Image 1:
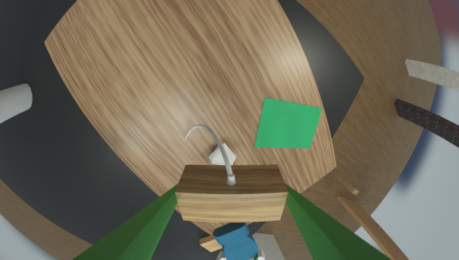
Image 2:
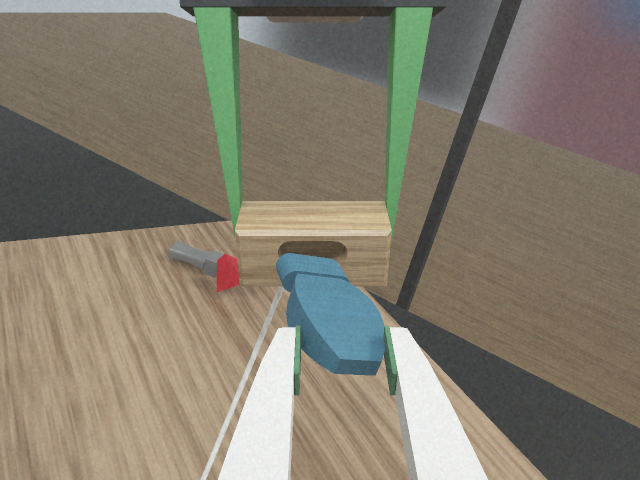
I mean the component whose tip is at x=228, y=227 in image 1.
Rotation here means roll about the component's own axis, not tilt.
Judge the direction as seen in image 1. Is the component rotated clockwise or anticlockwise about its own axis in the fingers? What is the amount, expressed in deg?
Anticlockwise, 18 degrees
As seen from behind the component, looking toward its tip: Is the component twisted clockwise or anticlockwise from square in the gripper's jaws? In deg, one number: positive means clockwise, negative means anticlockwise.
+18
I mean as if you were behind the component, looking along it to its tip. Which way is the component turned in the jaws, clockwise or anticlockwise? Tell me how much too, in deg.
Clockwise, 18 degrees
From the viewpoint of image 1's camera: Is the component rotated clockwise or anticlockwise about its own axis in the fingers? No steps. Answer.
Anticlockwise
